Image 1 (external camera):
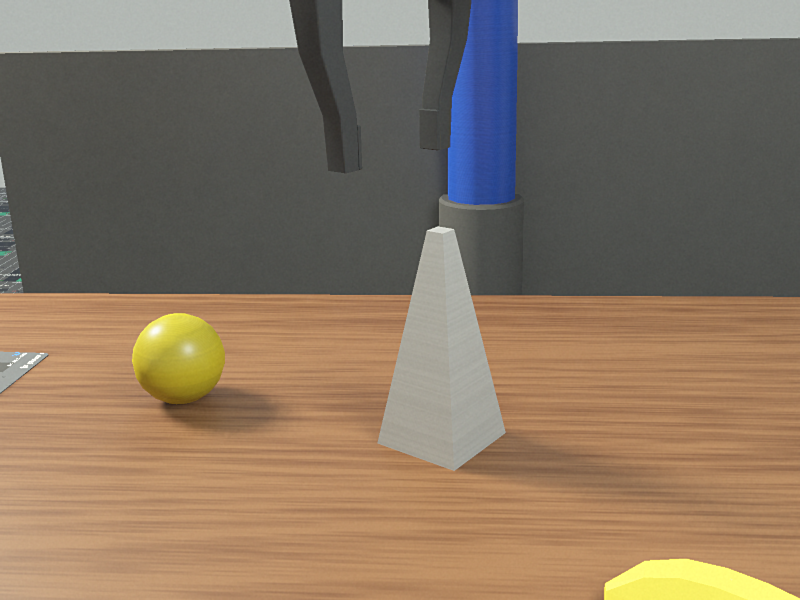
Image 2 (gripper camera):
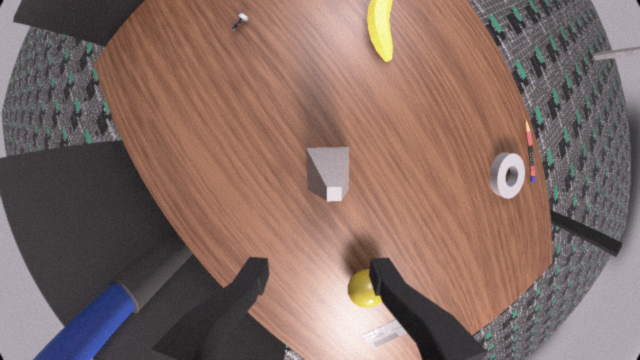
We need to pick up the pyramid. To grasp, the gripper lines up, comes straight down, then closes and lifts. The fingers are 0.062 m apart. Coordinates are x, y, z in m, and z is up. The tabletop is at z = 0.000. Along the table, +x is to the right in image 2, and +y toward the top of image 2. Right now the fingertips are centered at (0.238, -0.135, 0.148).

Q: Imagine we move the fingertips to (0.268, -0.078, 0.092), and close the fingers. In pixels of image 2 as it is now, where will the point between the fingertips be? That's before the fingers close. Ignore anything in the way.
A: (357, 163)

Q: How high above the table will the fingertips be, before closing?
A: 0.092 m

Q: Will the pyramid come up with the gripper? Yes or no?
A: No
